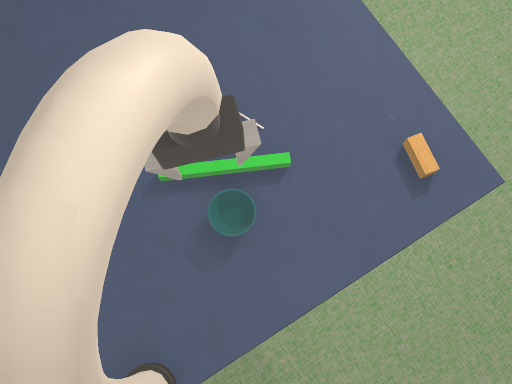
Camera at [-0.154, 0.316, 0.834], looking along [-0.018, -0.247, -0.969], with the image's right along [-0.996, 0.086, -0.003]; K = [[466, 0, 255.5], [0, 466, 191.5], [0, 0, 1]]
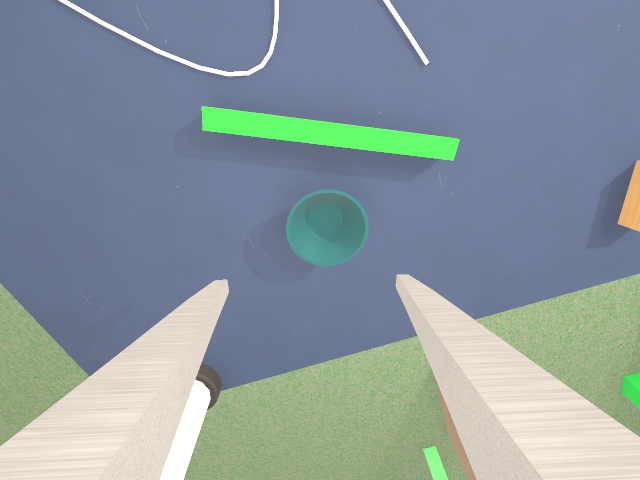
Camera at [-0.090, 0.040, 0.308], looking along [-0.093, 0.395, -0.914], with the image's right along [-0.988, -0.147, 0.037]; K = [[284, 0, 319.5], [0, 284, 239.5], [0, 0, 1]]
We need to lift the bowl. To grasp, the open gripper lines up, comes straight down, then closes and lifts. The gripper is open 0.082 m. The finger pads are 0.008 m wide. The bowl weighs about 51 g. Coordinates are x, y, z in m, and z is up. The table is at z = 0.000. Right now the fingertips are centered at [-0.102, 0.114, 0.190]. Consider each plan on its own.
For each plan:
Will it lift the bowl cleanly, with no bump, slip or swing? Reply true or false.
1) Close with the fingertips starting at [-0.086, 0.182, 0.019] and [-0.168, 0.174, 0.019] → false
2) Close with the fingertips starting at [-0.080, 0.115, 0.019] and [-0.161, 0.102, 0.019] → false
